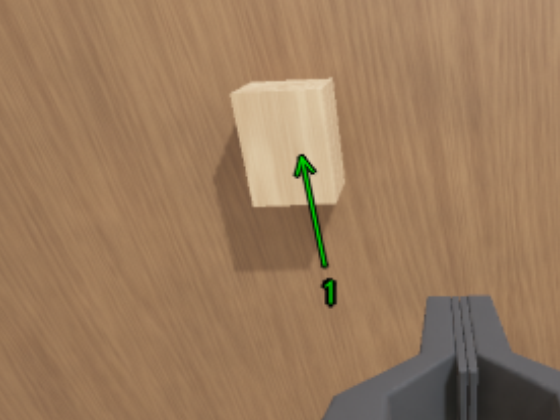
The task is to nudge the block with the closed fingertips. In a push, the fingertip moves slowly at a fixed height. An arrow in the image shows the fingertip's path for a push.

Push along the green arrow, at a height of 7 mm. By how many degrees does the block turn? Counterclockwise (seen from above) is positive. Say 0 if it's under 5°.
0
